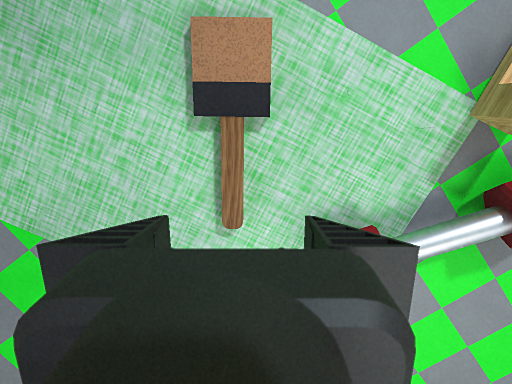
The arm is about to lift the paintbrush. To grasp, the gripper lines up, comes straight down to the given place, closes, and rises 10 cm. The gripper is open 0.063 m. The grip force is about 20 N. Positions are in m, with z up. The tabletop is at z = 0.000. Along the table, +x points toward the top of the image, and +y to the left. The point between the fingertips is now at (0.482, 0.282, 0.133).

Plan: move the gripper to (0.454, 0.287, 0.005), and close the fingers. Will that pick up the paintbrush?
Yes
